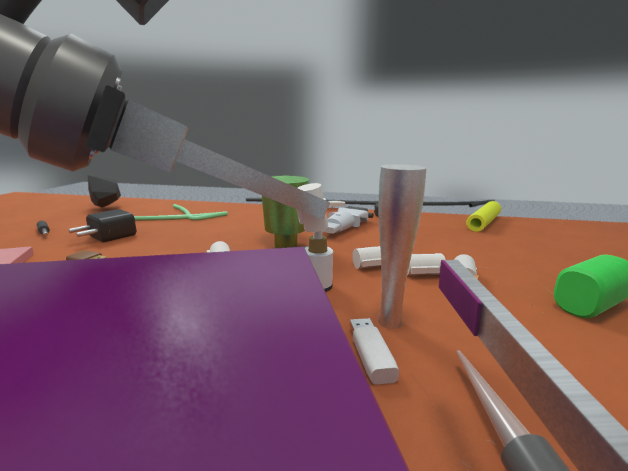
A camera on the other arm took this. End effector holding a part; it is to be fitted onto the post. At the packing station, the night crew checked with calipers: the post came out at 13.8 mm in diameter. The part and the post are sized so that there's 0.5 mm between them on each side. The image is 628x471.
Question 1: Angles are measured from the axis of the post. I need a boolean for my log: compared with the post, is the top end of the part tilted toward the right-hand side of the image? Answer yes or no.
no

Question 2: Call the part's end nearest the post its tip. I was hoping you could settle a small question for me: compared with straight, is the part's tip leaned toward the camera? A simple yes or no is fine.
No

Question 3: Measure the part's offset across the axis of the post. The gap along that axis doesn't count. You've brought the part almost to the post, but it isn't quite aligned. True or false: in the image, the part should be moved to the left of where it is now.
False
